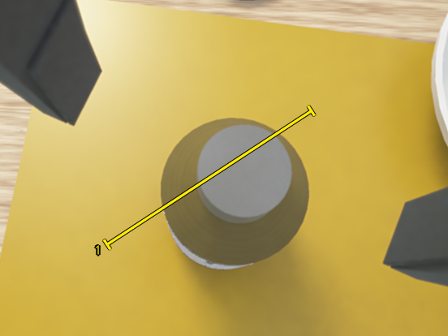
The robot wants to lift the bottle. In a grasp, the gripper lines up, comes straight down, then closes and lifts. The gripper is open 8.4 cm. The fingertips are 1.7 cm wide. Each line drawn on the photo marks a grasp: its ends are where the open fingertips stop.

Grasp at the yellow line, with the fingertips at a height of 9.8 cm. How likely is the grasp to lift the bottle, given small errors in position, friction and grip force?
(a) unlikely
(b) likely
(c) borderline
b
